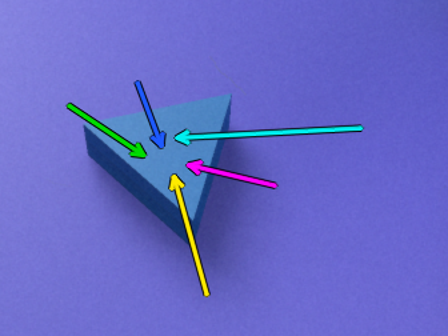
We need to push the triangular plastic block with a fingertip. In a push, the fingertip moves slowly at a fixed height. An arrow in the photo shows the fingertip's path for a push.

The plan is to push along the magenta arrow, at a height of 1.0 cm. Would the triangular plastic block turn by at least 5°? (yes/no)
no
